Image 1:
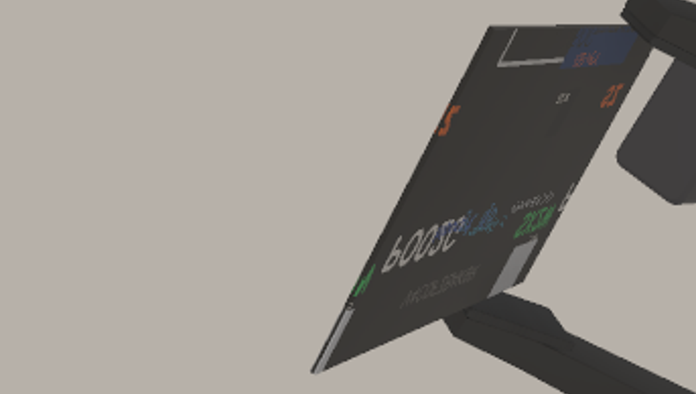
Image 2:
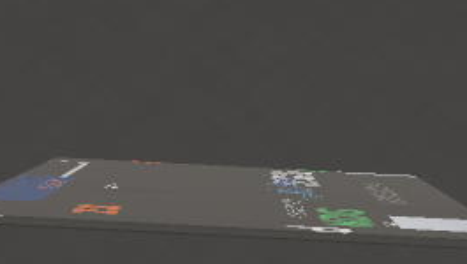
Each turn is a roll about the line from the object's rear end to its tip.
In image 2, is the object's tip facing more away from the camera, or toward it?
Away
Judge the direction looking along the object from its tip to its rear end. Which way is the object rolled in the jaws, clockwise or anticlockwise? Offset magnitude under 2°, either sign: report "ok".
Anticlockwise
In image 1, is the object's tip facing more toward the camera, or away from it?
Toward
